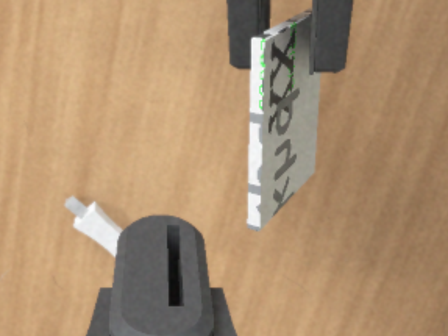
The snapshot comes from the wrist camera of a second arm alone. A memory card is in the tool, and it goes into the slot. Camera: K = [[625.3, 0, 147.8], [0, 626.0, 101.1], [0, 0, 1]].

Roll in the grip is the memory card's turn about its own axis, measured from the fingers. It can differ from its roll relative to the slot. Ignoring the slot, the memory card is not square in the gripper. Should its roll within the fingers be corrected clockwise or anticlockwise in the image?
Anticlockwise
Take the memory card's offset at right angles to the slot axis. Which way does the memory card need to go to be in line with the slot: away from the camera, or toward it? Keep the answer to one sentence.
It needs to go toward the camera.
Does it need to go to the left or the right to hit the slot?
left
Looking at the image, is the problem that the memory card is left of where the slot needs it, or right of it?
It's right of it.
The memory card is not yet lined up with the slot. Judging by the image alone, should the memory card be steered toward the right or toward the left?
Toward the left
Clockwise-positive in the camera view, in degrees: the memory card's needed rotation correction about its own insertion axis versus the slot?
-34°
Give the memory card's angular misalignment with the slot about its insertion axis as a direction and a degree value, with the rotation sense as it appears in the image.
clockwise 34 deg
